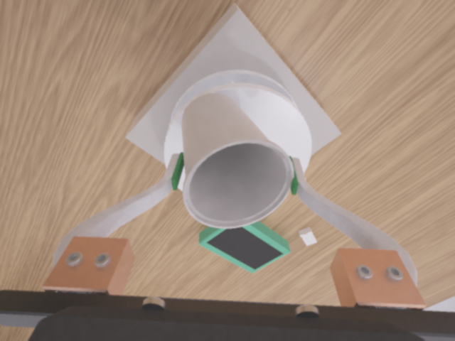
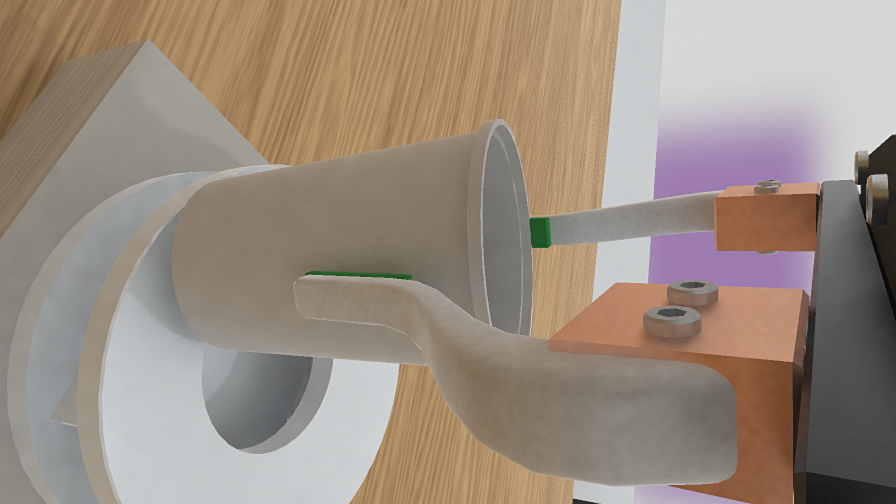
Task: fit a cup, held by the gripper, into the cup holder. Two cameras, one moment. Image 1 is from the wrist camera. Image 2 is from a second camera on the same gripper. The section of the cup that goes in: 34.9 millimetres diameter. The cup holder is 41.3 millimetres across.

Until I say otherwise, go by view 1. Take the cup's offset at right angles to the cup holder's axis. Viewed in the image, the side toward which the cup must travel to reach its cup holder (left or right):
Right
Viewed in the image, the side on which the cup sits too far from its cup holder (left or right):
Left
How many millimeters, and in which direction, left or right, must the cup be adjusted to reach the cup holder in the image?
9.2 mm, right
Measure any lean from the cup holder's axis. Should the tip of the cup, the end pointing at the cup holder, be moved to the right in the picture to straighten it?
Yes
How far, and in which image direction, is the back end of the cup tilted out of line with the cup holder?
11° to the right
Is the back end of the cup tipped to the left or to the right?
right
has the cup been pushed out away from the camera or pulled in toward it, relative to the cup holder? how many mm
pulled in toward the camera, 25.9 mm
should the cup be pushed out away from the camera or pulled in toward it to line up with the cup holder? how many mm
pushed out away from the camera, 25.9 mm
